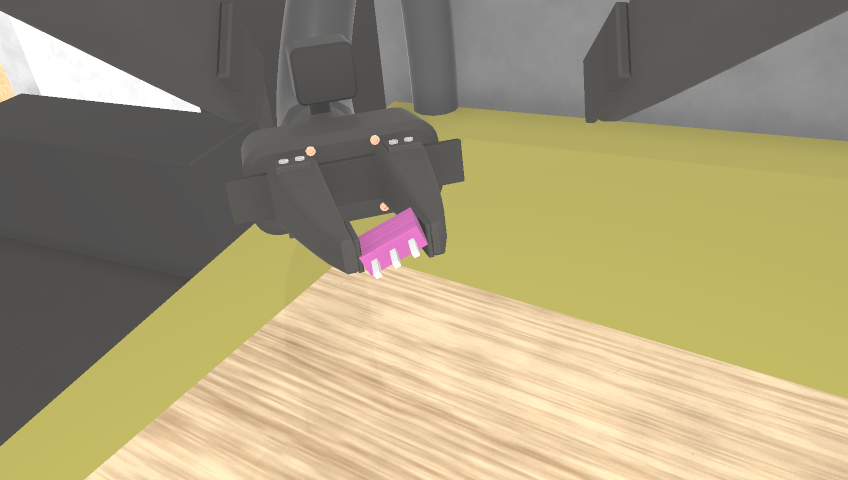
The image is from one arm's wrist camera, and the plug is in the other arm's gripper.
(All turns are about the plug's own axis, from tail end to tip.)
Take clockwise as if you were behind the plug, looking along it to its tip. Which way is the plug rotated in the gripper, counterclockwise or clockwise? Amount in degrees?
23.3° clockwise
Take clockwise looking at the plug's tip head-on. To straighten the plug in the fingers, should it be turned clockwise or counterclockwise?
clockwise
